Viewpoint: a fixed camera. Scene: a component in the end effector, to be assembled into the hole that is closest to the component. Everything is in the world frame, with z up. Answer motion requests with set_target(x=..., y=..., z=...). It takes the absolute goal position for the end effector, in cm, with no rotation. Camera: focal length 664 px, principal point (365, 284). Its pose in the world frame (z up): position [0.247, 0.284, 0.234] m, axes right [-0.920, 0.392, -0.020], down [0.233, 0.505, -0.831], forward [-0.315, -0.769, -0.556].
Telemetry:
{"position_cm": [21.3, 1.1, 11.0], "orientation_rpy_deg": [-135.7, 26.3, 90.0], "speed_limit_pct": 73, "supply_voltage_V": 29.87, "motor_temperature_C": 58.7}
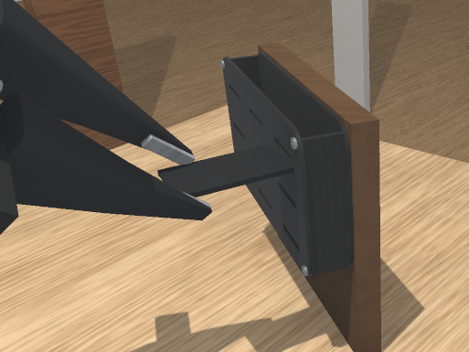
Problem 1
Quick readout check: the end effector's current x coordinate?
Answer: 21.3 cm

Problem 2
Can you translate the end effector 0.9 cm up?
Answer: set_target(x=21.3, y=1.1, z=11.9)

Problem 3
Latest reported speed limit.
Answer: 73%
